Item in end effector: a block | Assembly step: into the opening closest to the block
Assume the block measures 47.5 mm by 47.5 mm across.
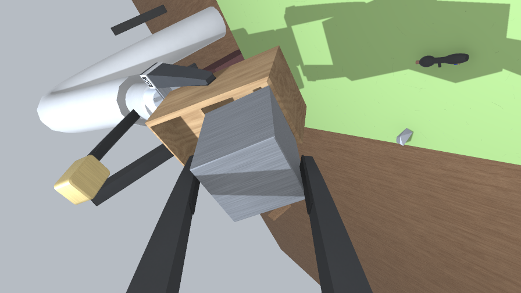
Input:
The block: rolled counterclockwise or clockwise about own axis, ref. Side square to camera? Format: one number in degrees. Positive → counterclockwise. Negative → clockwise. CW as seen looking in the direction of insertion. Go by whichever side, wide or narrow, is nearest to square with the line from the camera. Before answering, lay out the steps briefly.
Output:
Across its leading end, its midline runs from (223, 138) to (282, 114)
Square to the camera, that would run from (219, 126) to (284, 127)
So it's rolled about 27° counterclockwise
Answer: +27

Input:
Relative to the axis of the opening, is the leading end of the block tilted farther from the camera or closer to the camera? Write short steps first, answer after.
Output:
Leading end at (252, 126)
50 mm back along its center line: (252, 175)
If it were straight, that would be at (234, 180)
The difference has a component of 8.9 px closer to the camera
At about 1.11 px/mm, that's 8.9 / 1.11 = 8.0 mm
Its rear end leans asin(8.0 / 50) = 9° that way, so its leading end points farther from the camera
Answer: farther

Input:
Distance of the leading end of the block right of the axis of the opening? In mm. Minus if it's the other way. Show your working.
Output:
Leading end at (252, 126), opening at (246, 125)
Gap along the axis ≈ 5.8 mm
Pushed straight in, it lands at (253, 121)
Its miss has a component of 5.8 px right
Scale that way ≈ 1.37 px/mm
Offset = 5.8 / 1.37 = 4.2 mm
Answer: +4.2

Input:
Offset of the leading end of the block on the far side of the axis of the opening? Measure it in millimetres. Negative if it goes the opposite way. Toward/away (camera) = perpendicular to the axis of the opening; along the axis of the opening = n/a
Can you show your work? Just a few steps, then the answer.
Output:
Leading end at (252, 126), opening at (246, 125)
Gap along the axis ≈ 5.8 mm
Pushed straight in, it lands at (253, 121)
Its miss has a component of 6.3 px closer to the camera
Scale that way ≈ 1.05 px/mm
Offset = 6.3 / 1.05 = 6.0 mm
Answer: -6.0

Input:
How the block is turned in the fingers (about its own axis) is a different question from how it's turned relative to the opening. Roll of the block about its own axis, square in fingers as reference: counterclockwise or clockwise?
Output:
counterclockwise

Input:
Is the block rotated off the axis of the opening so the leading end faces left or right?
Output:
left

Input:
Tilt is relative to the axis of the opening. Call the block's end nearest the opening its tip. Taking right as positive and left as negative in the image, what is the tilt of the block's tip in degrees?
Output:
-10°
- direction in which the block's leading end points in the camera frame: [-0.02, -0.60, 0.80]
